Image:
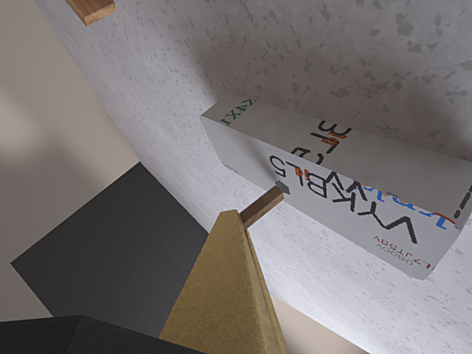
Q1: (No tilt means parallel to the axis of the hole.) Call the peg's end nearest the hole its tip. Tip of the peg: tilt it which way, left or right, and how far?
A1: 8.0° to the left
